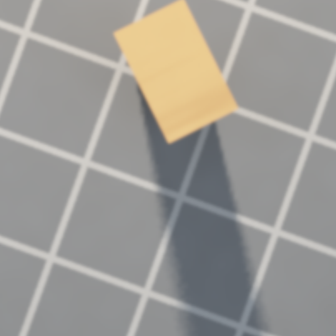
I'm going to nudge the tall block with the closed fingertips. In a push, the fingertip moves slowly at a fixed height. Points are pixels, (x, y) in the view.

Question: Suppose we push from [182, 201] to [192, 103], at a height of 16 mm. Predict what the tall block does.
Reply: It slides, and turns counterclockwise by about 15° (seen from above).
